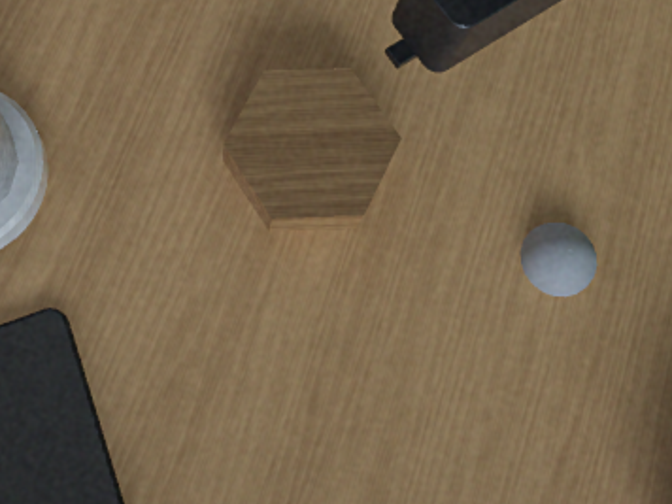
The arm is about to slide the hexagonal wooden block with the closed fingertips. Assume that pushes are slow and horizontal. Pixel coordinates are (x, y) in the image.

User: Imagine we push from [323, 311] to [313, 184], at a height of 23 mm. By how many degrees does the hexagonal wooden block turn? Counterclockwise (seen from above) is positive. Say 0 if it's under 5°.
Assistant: 0
